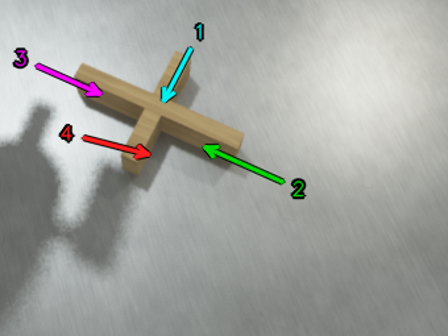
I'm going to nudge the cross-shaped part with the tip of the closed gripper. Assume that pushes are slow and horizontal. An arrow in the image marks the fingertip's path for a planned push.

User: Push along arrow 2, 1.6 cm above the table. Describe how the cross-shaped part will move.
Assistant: It slides along with almost no turn.
